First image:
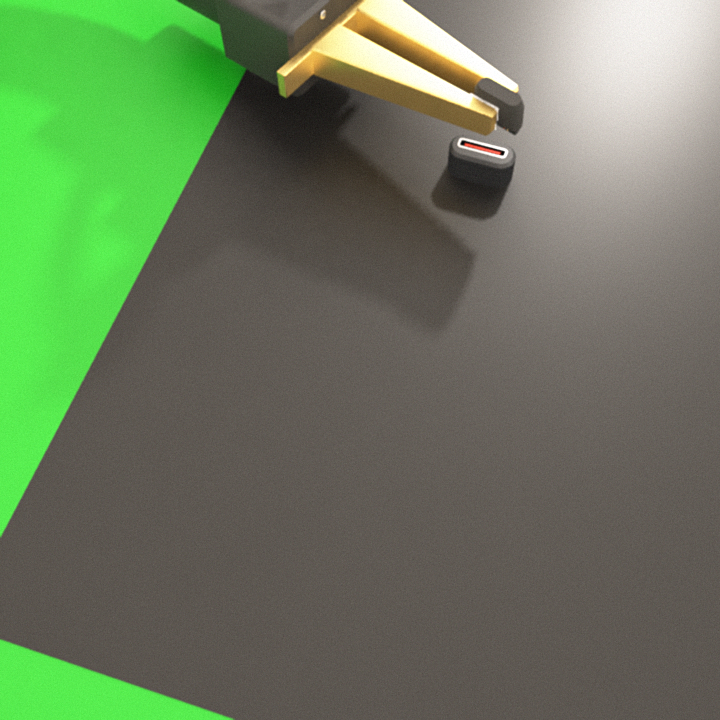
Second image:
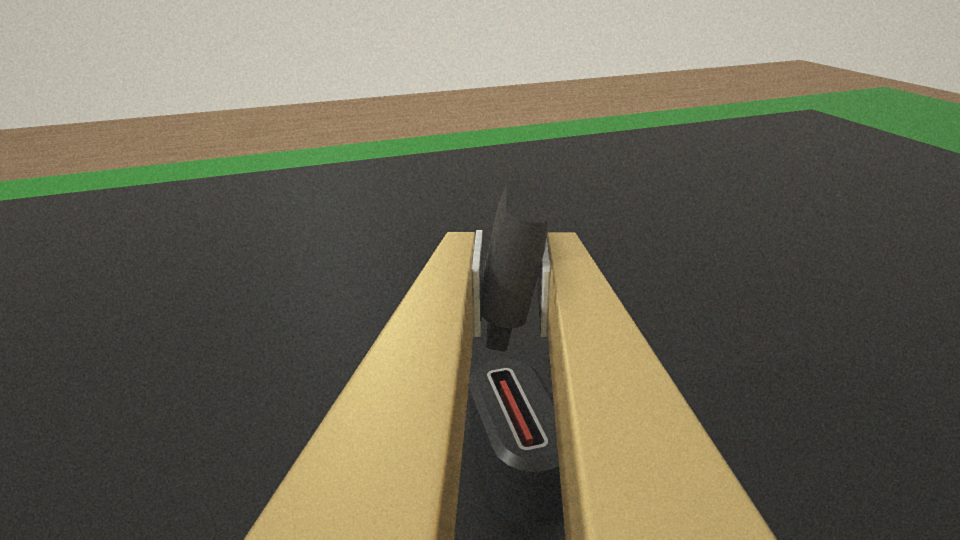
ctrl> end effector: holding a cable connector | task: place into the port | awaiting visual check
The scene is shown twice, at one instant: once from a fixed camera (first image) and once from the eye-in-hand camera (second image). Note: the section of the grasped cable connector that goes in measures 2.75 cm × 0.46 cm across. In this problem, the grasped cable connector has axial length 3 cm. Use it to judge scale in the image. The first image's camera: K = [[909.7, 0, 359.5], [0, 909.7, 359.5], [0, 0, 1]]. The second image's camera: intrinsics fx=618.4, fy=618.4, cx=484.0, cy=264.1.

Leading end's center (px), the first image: (497, 121)
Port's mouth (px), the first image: (482, 148)
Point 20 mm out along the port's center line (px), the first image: (485, 124)
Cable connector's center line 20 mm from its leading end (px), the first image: (499, 102)
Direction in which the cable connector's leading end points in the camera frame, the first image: [0.11, 0.31, 0.95]
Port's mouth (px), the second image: (515, 405)
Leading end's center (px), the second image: (497, 319)
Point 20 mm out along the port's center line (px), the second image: (516, 337)
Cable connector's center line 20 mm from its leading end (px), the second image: (515, 242)
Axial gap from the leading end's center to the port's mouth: 21.6 mm
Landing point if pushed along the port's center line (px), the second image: (497, 391)
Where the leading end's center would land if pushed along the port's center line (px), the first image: (493, 147)

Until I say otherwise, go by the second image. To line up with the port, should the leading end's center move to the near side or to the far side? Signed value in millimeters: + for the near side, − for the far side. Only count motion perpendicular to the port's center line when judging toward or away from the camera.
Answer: +5.3

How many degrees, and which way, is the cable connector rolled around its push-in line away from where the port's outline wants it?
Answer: 18° clockwise.

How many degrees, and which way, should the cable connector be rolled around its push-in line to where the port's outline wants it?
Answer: 18° counterclockwise.

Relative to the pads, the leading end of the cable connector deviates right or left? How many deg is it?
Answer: 12 degrees left

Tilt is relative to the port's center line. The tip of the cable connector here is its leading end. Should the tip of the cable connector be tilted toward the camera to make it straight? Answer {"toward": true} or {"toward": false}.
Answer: {"toward": false}

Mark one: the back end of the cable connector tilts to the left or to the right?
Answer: right

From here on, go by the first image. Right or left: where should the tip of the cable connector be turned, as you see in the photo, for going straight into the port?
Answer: left
